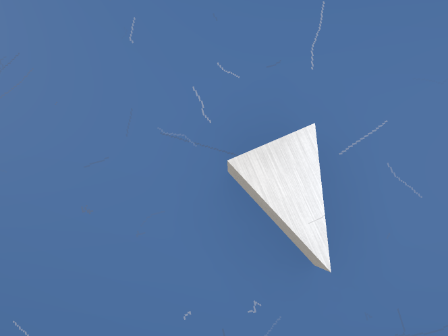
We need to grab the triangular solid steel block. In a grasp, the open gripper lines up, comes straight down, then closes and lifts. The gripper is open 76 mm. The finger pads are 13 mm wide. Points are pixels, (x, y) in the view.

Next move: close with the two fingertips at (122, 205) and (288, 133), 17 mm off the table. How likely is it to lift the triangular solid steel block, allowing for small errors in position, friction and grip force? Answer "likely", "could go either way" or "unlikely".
unlikely
